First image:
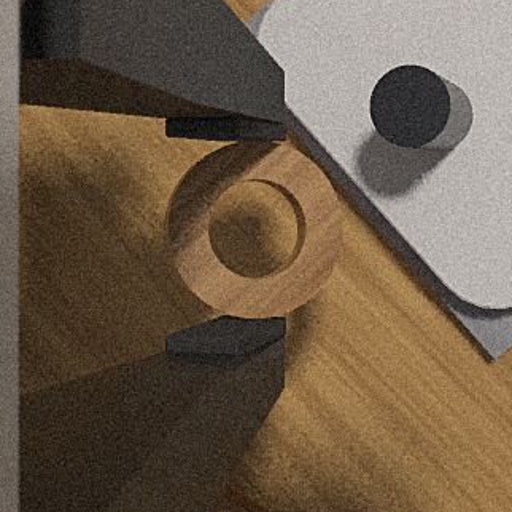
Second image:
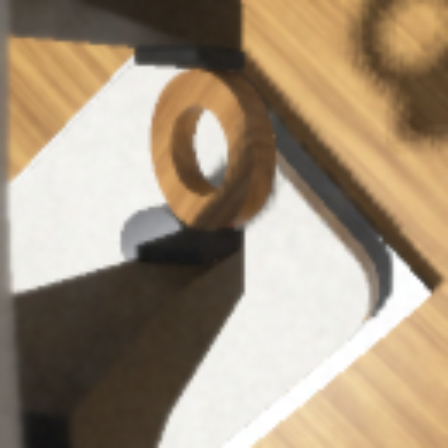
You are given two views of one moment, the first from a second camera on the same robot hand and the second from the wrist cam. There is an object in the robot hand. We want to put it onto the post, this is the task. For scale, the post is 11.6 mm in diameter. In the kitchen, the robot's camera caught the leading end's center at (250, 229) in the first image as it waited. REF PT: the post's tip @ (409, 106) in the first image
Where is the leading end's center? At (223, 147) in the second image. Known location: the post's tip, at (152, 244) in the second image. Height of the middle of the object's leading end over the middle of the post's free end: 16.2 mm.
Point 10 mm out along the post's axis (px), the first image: (395, 101)
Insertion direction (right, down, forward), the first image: [0.20, 0.00, 0.98]
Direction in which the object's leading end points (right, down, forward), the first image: [-0.33, 0.07, 0.94]
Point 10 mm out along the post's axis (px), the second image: (126, 253)
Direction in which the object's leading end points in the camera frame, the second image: [0.67, -0.07, 0.73]
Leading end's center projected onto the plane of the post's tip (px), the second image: (257, 142)
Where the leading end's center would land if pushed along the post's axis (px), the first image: (287, 224)

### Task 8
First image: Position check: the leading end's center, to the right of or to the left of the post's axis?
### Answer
Left

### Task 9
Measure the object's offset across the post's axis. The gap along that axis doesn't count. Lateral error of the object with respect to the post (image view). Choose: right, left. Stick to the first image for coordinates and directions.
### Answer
Left

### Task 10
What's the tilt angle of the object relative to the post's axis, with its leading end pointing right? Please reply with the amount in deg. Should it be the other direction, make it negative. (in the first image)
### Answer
-31

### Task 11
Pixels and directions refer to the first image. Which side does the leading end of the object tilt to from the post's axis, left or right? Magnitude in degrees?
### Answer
Left, 31°

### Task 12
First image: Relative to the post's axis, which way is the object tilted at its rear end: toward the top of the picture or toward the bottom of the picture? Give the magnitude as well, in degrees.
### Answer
Up, 4°

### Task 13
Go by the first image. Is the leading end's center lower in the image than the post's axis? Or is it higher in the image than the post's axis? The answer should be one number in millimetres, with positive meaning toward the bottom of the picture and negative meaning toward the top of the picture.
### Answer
16.6

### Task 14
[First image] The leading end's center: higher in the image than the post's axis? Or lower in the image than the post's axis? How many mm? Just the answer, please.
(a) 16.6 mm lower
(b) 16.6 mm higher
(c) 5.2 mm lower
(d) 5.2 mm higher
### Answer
a
